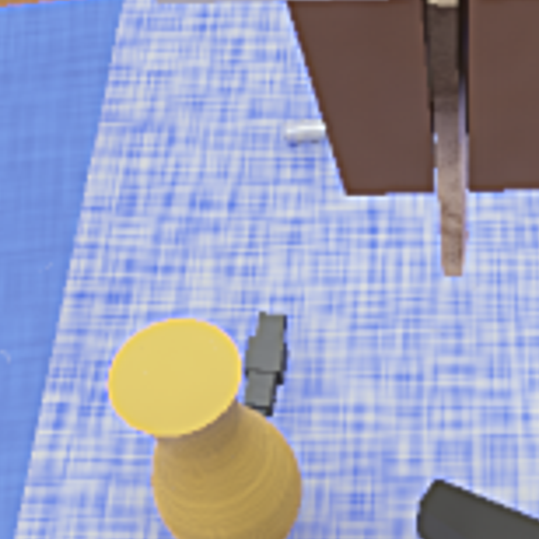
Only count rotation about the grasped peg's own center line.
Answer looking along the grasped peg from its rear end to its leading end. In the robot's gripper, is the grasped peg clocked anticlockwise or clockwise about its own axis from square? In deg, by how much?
9° clockwise

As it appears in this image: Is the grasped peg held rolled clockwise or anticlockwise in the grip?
Clockwise

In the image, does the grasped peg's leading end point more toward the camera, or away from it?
Away
